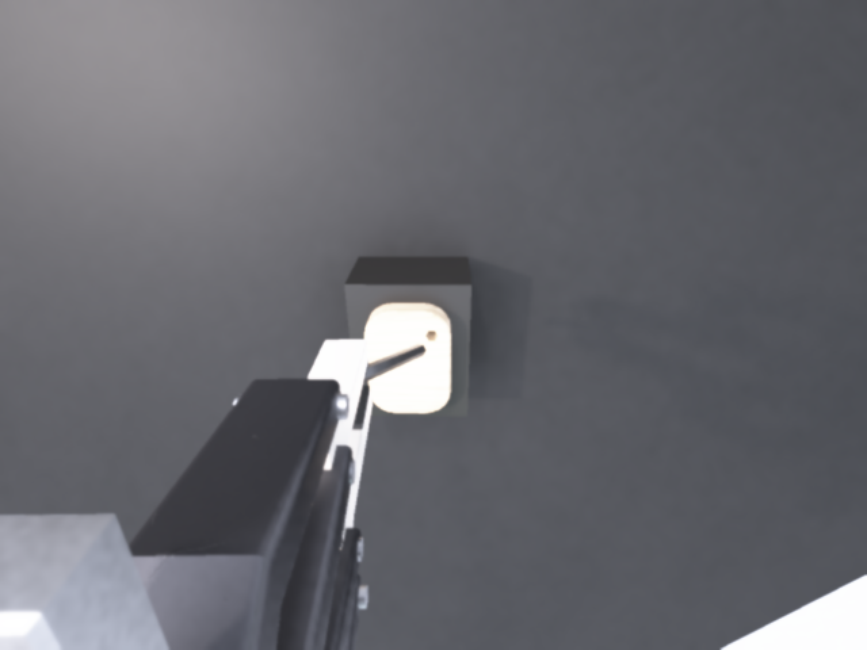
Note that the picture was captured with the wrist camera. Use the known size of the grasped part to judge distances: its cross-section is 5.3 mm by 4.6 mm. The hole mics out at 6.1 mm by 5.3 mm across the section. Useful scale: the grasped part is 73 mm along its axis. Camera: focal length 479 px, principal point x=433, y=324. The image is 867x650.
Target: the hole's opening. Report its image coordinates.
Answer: x=431, y=336
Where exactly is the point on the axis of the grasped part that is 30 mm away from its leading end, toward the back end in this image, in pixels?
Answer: x=378, y=367
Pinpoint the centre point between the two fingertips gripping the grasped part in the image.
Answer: x=349, y=374
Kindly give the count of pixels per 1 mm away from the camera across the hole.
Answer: 2.0
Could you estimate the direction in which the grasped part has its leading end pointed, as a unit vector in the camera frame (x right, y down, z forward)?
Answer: [0.44, -0.15, 0.88]
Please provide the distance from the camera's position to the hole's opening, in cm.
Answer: 21.0 cm
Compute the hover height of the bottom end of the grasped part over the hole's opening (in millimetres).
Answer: 25.1 mm
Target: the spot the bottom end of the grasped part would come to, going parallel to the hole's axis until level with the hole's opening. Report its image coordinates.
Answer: x=423, y=320
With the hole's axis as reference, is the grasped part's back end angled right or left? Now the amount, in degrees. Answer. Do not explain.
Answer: Left, 26 deg
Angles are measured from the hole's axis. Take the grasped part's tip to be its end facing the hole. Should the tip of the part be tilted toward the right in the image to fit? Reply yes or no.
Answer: no
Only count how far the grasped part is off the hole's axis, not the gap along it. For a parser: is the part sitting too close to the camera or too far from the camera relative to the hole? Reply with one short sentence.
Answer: It is too close to the camera.
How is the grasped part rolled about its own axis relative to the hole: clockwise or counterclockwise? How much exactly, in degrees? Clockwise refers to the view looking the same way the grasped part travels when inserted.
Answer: Unclear from this view: somewhere between 21 deg clockwise and 9 deg counterclockwise. A closer look or another angle would help.
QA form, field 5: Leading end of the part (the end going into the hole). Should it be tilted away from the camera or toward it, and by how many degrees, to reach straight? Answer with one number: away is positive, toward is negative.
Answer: -15°
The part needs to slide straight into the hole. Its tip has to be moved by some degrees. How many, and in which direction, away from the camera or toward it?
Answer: 15 degrees, toward the camera.
